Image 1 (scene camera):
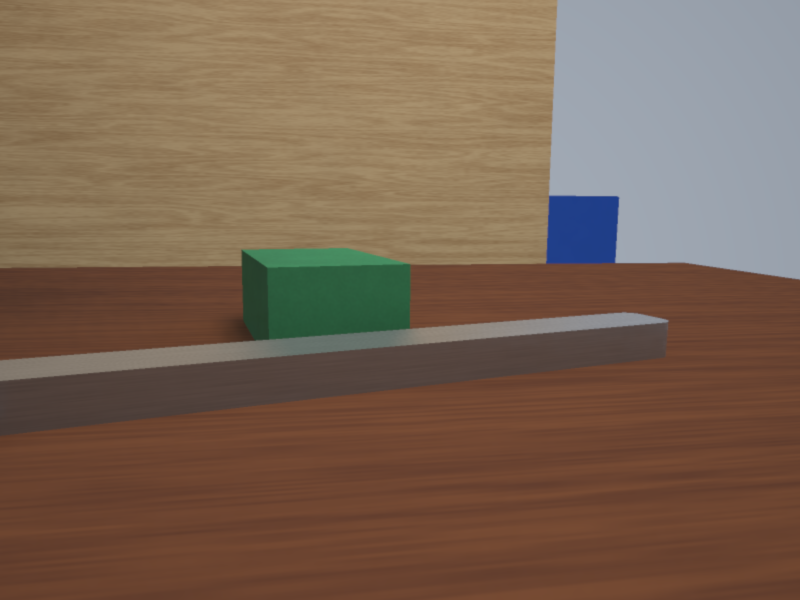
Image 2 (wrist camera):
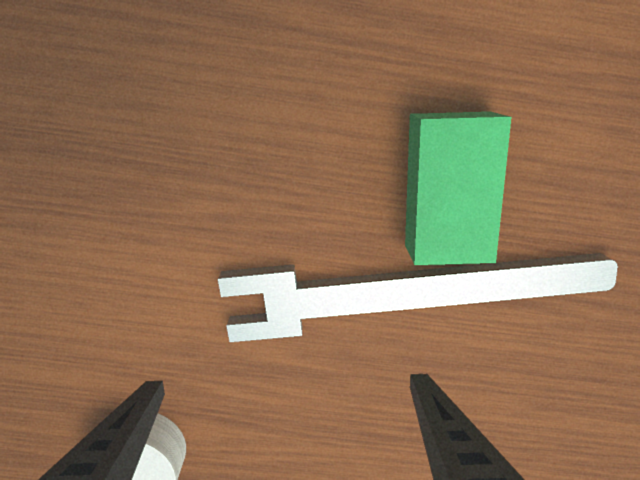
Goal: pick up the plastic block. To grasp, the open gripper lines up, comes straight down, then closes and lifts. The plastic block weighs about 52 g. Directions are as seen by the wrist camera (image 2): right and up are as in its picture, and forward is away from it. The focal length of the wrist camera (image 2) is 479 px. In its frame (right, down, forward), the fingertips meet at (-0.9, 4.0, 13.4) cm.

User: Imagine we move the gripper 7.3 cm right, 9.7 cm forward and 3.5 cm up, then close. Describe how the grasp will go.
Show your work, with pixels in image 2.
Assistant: Open fingertips: (379, 253) and (522, 249)
Their height above the table: 0.9 cm
Way in: clear.
The fingers overlap it by 1.5 cm from their tips.
Width at the pads: 3.6 cm
Once gripped, the pads press on it head-on.
Weight: about 52 g
Center of mass: (452, 188), 3.2 cm horizontally from the middle of where it's gripped
The pads can hold that.
Answer: It's held firmly, and lifts cleanly.

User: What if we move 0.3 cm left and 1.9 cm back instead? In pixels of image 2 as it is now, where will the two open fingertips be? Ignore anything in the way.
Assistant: (125, 411) and (412, 404)

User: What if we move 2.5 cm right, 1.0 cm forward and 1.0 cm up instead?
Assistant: (258, 345) and (488, 339)

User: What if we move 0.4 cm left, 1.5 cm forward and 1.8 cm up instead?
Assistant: (167, 315) and (388, 309)

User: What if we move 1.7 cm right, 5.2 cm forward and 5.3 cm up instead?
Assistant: (249, 208) and (427, 204)
